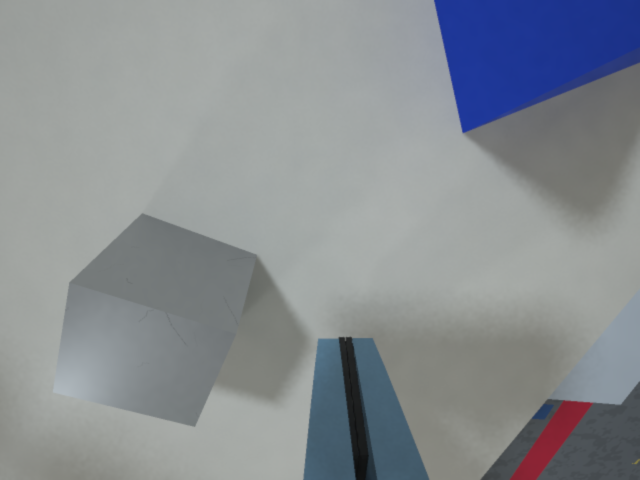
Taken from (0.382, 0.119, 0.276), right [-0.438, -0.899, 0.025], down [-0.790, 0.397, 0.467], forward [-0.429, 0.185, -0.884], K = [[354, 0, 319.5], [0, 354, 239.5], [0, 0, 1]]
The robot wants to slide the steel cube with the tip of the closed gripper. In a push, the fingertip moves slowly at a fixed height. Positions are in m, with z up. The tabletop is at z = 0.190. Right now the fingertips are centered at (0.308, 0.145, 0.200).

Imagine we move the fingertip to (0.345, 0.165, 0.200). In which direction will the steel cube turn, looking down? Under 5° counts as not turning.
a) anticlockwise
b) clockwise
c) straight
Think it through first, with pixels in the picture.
The push goes from (343, 354) to (213, 287).
In the picture, it goes mostly left.
The center of mass is at (167, 315). Projected to the push's height, it's at (175, 300).
The push's line passes above the center of mass.
Pushing left, above the center of mass, turns it counterclockwise.
Answer: a

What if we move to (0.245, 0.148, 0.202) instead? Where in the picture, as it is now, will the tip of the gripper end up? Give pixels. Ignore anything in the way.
(406, 474)

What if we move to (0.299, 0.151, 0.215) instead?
(341, 426)

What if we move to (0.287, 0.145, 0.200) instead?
(371, 398)
